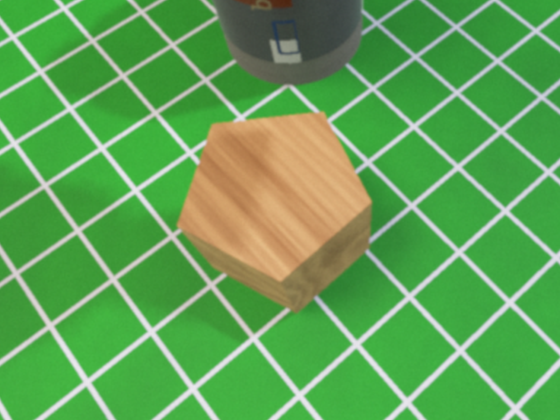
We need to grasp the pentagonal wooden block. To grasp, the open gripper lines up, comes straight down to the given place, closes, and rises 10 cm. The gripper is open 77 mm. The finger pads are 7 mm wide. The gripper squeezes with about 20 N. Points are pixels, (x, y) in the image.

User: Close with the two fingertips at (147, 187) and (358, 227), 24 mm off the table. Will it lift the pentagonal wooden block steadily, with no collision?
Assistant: No
